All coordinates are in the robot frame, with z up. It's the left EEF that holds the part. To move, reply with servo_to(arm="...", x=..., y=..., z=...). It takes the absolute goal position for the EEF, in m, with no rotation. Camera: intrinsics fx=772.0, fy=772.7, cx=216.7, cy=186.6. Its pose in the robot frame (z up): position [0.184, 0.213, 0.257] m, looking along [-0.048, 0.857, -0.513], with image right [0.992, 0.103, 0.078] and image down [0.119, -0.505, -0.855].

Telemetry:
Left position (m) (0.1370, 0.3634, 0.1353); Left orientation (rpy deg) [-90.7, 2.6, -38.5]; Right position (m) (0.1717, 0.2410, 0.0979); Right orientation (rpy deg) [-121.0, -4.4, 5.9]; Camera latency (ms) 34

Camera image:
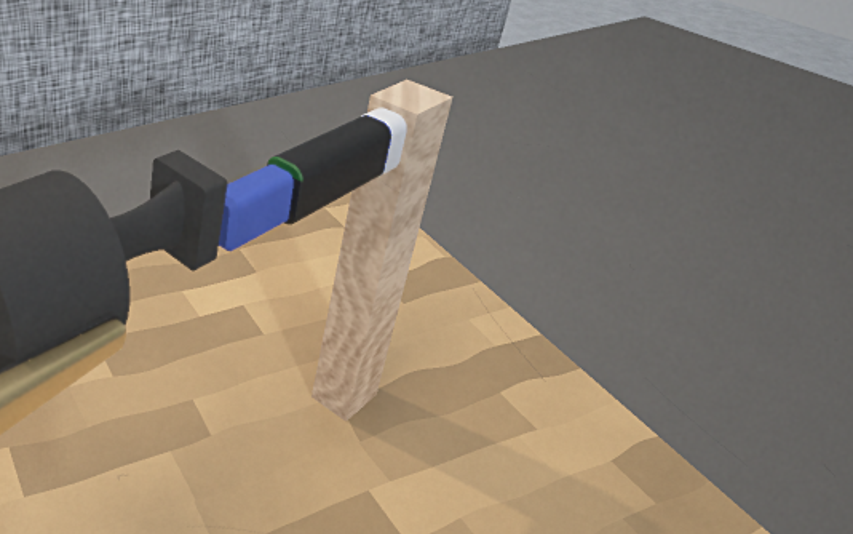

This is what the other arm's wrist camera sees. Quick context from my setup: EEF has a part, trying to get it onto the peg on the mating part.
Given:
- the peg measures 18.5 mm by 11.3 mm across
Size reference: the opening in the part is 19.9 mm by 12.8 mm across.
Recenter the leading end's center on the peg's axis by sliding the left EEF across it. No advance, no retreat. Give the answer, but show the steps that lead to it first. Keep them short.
Now at (0.1370, 0.3634, 0.1353)
Move by (0.0036, -0.0028, -0.0061)
x: 0.1370 + 0.0036 = 0.1406
y: 0.3634 - 0.0028 = 0.3606
z: 0.1353 - 0.0061 = 0.1292
Answer: servo_to(arm="left", x=0.1406, y=0.3606, z=0.1292)
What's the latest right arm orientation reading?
[-121.0, -4.4, 5.9]
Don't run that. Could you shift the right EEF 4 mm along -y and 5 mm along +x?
servo_to(arm="right", x=0.1767, y=0.2370, z=0.0979)
